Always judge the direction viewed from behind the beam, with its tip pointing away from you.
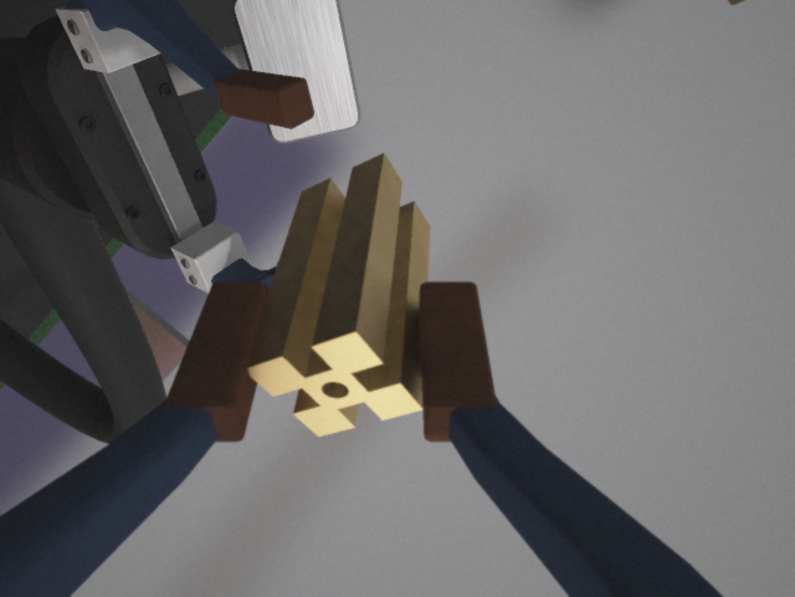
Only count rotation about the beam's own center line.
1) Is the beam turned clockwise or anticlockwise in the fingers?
Anticlockwise

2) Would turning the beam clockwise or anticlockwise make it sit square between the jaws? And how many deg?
29.0° clockwise
